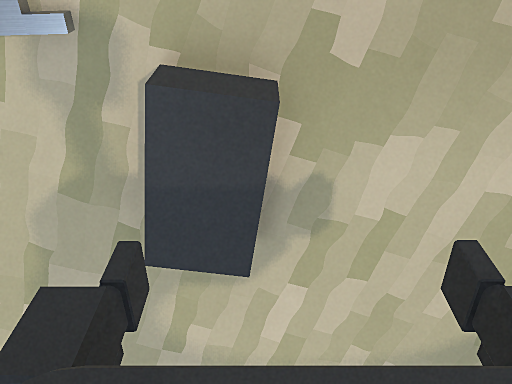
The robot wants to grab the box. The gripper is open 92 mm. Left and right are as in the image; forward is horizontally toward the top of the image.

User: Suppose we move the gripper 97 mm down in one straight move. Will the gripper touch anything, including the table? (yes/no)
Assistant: yes

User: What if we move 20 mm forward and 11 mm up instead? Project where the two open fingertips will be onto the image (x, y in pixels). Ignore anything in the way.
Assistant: [125, 237] and [480, 236]
